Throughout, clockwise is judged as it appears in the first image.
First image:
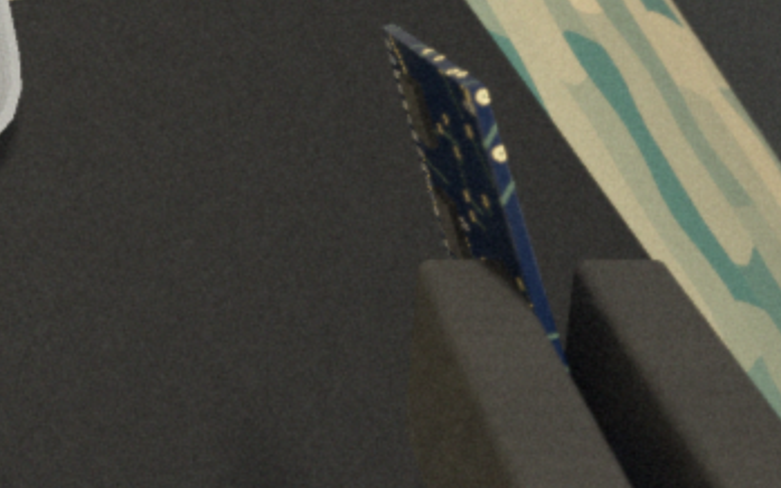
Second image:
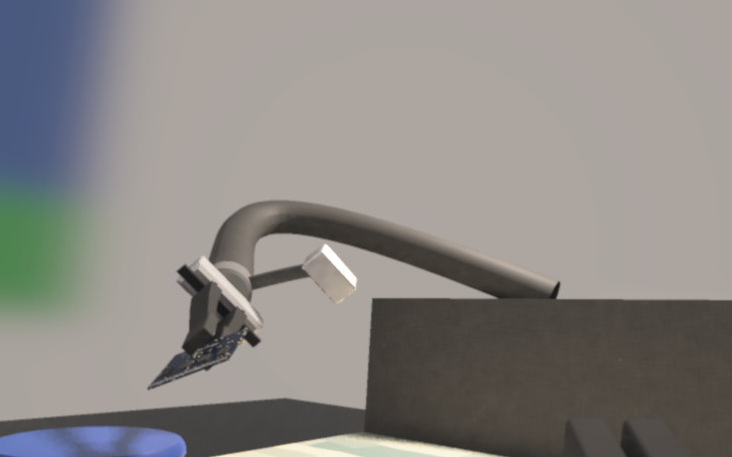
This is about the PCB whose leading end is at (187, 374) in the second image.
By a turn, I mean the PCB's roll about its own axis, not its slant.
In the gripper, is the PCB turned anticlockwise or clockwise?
Anticlockwise
